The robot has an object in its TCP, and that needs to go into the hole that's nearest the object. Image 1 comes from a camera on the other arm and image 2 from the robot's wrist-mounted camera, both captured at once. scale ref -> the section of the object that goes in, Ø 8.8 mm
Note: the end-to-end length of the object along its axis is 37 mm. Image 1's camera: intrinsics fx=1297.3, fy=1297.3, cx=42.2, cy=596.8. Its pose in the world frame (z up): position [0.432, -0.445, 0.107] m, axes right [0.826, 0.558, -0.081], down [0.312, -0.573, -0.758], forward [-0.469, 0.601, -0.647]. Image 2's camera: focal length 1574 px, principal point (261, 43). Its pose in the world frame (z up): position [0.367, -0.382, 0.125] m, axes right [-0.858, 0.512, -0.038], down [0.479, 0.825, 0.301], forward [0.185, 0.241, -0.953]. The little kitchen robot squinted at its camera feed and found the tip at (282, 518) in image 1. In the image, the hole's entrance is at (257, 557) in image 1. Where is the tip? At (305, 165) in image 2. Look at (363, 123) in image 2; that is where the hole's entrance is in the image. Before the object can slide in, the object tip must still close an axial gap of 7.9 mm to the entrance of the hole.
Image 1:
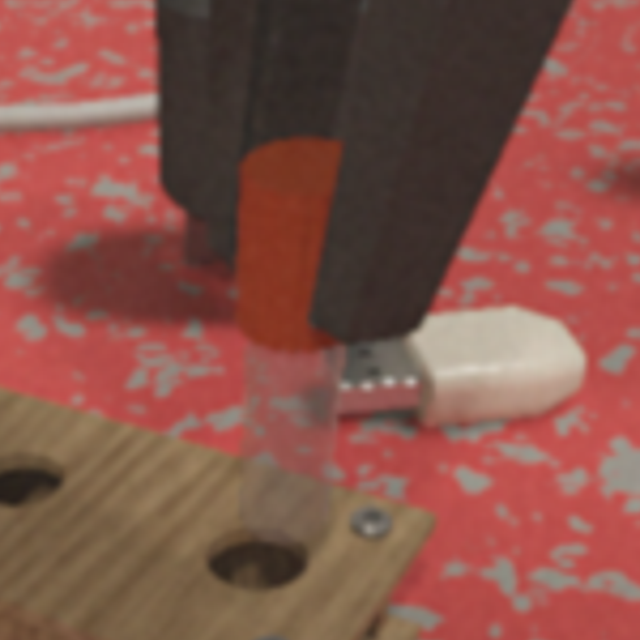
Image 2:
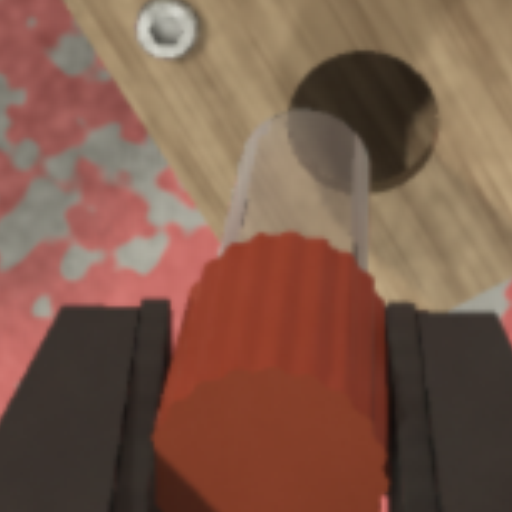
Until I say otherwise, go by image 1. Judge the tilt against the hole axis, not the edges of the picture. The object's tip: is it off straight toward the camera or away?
Away, by 1.7°.

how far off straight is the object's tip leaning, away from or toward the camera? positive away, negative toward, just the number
+1.7°

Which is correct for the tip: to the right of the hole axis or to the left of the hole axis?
Right

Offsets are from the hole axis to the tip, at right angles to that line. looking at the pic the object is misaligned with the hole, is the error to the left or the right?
to the right

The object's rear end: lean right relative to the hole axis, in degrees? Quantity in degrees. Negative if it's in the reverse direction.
+1.2

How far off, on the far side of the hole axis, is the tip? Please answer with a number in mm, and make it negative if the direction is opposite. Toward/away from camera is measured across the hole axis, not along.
-3.3

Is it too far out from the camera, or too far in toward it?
Too far in toward the camera, 3.3 mm.
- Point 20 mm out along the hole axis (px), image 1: (262, 397)
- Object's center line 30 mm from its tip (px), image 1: (302, 244)
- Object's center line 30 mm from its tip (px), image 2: (277, 395)
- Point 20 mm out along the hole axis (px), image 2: (371, 241)
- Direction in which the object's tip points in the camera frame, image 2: [0.07, -0.30, 0.95]
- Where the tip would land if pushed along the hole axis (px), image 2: (306, 124)
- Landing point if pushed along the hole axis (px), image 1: (279, 578)

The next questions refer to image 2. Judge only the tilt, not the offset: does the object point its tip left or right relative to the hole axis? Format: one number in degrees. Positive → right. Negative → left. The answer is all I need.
+2.0

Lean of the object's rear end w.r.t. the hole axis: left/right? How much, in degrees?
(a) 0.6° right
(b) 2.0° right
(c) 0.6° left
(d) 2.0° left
d
